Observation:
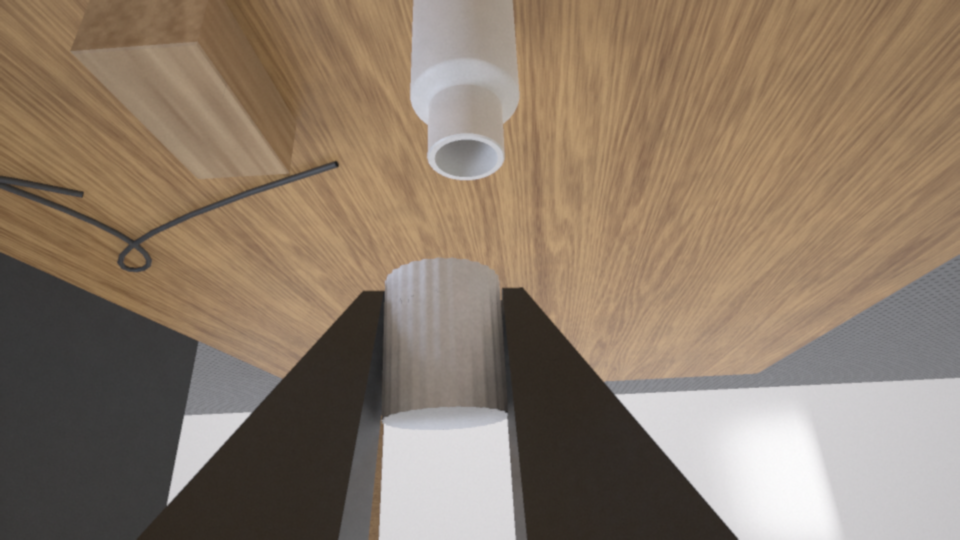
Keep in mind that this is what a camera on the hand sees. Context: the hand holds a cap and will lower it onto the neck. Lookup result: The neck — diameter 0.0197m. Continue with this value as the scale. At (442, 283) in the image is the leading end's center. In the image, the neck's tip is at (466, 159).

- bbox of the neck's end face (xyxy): [427, 134, 504, 180]
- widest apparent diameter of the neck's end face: 77 px
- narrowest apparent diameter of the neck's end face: 46 px
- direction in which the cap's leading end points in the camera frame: [-0.05, -0.90, 0.43]
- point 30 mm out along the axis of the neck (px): (468, 266)
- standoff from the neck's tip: 36.5 mm
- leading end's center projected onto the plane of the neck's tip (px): (442, 146)
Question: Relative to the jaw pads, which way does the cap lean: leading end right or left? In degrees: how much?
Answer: left, 1°
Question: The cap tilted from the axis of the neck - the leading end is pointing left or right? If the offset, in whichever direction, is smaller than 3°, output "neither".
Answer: neither
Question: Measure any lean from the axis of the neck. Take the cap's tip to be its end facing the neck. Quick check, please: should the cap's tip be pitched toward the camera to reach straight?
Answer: Yes
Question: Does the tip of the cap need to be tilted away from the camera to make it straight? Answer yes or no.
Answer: no
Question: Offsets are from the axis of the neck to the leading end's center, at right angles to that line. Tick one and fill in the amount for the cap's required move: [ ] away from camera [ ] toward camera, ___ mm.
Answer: Away from camera, 5.5 mm
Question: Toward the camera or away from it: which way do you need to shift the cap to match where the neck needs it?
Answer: Away
